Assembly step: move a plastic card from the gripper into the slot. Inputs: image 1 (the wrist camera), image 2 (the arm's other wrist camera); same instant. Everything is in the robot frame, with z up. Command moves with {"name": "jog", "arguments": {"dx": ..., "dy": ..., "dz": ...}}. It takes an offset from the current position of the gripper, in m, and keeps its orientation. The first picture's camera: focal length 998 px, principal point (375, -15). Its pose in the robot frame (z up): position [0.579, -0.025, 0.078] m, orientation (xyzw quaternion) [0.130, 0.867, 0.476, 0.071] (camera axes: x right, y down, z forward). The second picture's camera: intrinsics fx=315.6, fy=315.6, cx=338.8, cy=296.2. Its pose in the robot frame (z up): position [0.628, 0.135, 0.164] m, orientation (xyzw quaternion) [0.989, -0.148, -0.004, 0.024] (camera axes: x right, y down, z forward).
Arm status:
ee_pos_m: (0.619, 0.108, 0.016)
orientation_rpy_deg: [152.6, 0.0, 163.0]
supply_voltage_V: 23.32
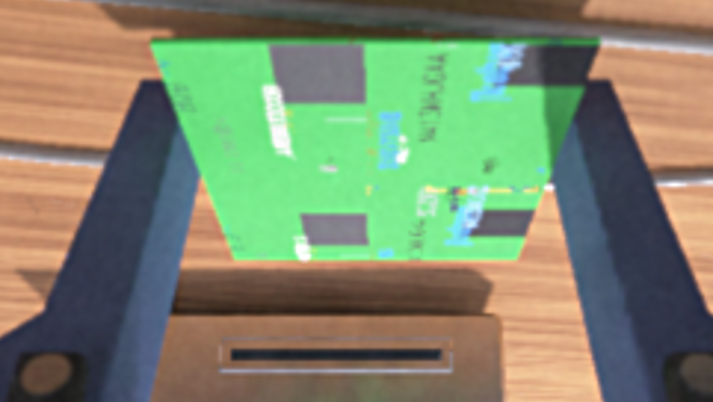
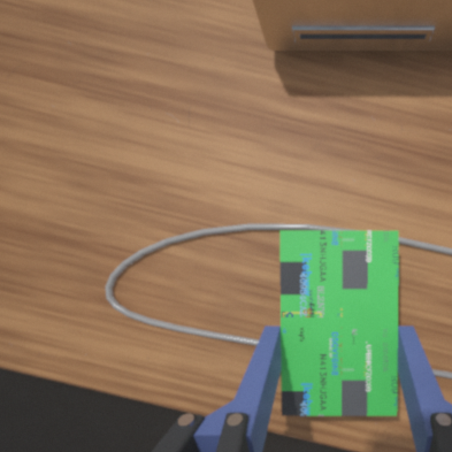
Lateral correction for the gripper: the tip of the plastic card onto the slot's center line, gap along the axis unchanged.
{"name": "jog", "arguments": {"dx": 0.010, "dy": -0.003, "dz": -0.001}}
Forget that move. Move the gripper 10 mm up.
{"name": "jog", "arguments": {"dx": 0.000, "dy": 0.000, "dz": 0.010}}
